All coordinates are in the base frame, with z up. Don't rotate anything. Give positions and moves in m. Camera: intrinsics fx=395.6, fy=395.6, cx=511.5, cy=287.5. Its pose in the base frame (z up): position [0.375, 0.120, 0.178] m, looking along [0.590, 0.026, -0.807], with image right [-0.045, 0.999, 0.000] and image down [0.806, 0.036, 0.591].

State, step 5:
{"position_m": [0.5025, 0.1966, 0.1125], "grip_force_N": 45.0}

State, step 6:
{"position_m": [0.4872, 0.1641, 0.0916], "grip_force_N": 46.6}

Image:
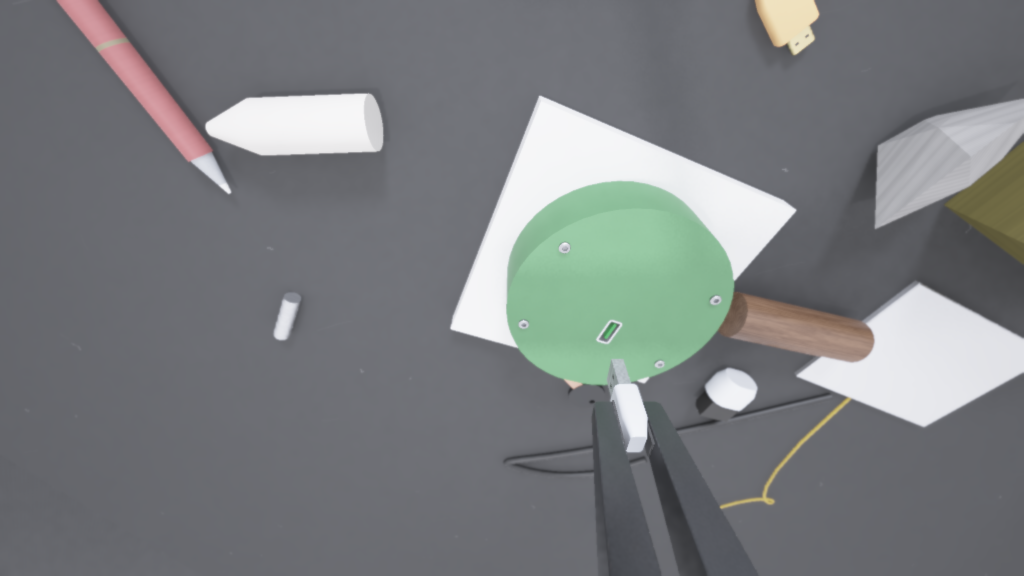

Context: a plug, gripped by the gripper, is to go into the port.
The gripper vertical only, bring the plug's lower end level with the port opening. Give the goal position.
[0.4872, 0.1641, 0.0548]
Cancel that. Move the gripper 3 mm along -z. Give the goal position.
[0.4872, 0.1641, 0.0886]
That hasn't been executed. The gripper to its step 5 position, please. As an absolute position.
[0.5025, 0.1966, 0.1125]
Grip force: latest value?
46.6 N
